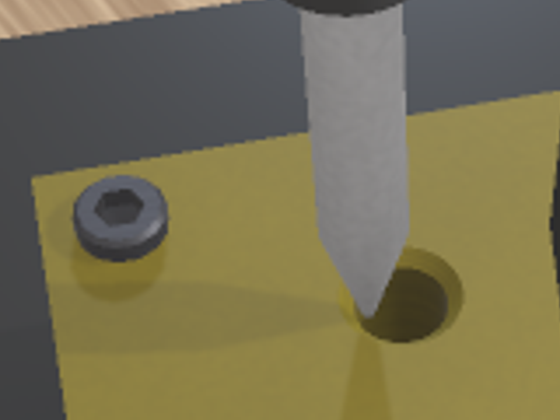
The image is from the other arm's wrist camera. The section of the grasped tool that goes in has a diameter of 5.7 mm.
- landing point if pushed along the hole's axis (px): (368, 313)
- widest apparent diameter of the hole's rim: 95 px
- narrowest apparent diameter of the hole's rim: 75 px
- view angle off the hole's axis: 37°
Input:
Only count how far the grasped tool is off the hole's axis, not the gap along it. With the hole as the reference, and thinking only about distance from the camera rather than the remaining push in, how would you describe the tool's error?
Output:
Closer to the camera than the target
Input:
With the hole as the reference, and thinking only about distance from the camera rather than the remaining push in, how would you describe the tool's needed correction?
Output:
Further from the camera
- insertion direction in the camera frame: [0.02, 0.61, 0.79]
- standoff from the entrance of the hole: 0.2 mm
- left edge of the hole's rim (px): (353, 296)
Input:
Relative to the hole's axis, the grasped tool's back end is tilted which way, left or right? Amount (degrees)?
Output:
left, 1°
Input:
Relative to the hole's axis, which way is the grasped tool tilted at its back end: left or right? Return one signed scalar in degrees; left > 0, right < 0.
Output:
+1
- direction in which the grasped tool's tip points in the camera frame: [0.03, 0.62, 0.78]
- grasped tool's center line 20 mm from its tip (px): (356, 99)
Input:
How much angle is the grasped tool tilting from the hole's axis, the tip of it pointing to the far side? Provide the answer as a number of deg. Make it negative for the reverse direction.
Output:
-1
